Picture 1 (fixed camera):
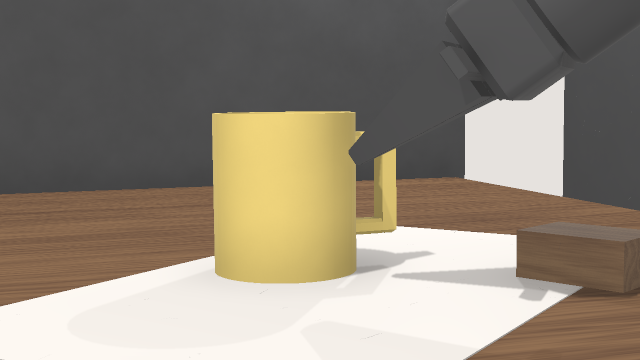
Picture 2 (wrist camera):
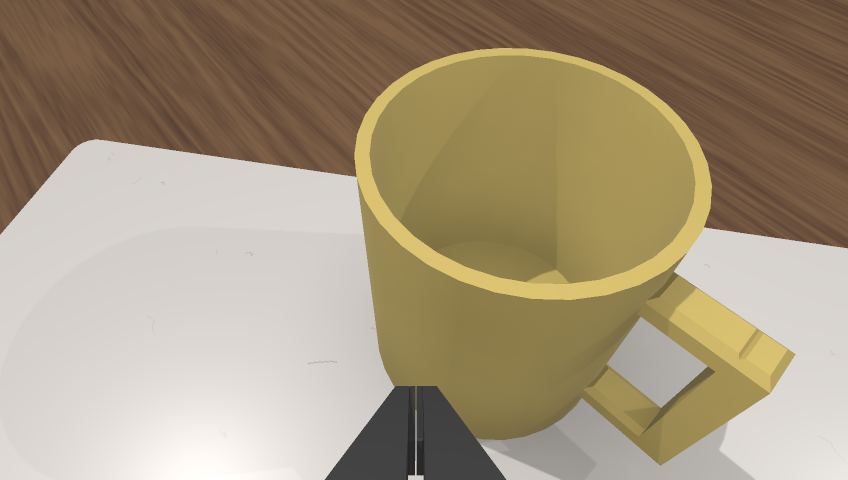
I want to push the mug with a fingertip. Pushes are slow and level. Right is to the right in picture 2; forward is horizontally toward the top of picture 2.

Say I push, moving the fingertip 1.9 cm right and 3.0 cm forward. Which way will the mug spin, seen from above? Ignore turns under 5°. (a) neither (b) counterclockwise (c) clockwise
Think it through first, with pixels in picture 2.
The push goes from (416, 401) to (493, 282).
In picture 2, it goes mostly up.
The center of mass is at (514, 282). Projected to the push's height, it's at (531, 225).
The push's line passes through the center of mass.
Pushing up, through the center of mass, slides it with almost no turn.
Answer: a

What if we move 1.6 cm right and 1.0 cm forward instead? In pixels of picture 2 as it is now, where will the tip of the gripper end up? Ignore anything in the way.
(489, 359)

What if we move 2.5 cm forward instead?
(417, 299)

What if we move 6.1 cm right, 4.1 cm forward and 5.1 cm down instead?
(597, 336)

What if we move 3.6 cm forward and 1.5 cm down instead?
(417, 291)
